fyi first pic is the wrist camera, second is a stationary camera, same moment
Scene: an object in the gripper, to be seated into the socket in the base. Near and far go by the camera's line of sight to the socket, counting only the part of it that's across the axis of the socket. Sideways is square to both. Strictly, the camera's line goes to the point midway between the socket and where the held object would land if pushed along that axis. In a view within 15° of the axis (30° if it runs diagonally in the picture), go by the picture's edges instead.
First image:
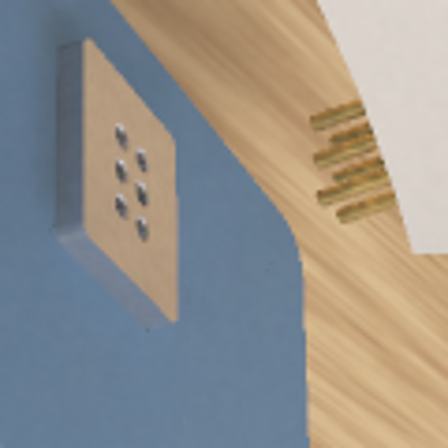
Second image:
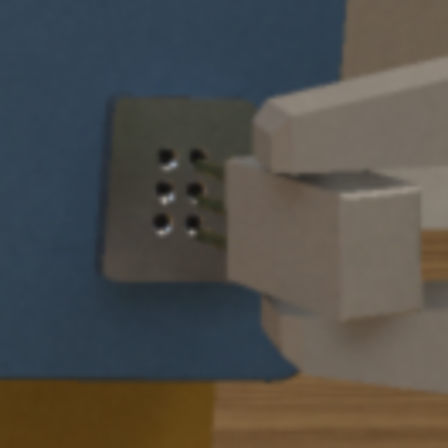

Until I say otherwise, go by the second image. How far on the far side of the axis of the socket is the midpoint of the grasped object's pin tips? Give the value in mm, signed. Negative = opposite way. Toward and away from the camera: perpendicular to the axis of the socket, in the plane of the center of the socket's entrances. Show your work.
The second image: tip at (216, 198), socket at (180, 190)
The first image: tip at (326, 171), socket at (132, 183)
Let g be the gap along the axis, d the offset away from the second image's camera, and s the offset downward in the second image
s ≈ -0.5 mm
In the second image it looks 2.6 mm out along the axis: 0.4 g + 0.92 d = 2.6
In the first image it looks 11.5 mm out along the axis: 0.92 g - 0.21 d + 0.34 s = 11.5
Solving: g = 12.1 mm, d = -2.4 mm
Final answer: -2.4

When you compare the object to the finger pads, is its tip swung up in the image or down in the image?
Up

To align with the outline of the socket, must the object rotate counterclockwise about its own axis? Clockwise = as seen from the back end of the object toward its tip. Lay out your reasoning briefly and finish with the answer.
Across its tip, its midline runs from (215, 159) to (217, 237)
Matched to the socket, that would run from (219, 159) to (213, 237)
So it's rolled about 6° counterclockwise
Final answer: No

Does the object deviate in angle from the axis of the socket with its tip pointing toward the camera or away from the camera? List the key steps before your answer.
If it were straight, the object would be seen about 24° from end-on
It's seen about 30° from end-on
Its back end leans 30 - 24 = 6° away from the camera, so its tip points toward the camera
Final answer: Toward

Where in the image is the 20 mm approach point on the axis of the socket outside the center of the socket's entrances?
(287, 234)

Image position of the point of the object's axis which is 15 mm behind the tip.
(320, 233)

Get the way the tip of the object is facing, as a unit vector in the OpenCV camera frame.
[-0.30, -0.13, 0.95]

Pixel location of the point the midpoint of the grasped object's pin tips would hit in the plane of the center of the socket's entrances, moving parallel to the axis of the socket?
(154, 173)

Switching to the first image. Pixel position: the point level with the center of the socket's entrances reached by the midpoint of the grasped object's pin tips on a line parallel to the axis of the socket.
(149, 220)

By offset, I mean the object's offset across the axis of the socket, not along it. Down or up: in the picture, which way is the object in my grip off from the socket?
down

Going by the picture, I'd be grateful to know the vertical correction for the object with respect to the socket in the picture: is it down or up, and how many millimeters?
Up, 2.4 mm

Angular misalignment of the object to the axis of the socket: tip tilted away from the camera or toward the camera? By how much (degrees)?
4° away

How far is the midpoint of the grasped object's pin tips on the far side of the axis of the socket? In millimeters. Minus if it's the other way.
+0.9
